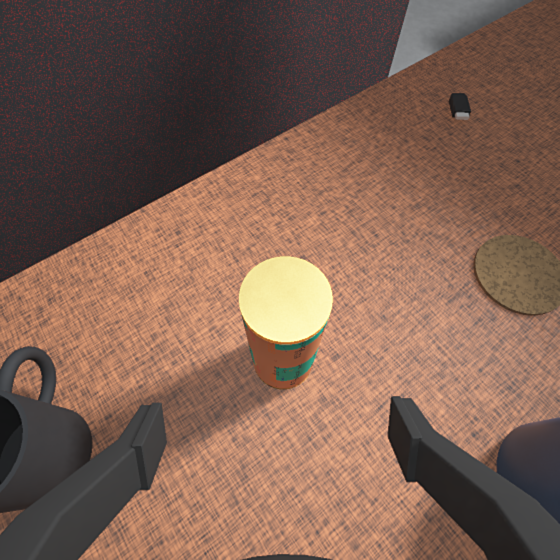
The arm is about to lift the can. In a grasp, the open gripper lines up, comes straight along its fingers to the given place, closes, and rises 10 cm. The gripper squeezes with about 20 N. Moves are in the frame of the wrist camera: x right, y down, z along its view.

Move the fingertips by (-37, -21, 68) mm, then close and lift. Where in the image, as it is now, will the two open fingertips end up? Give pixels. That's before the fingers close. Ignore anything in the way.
(139, 351) and (303, 347)

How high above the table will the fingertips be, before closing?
85 mm

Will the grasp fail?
Yes
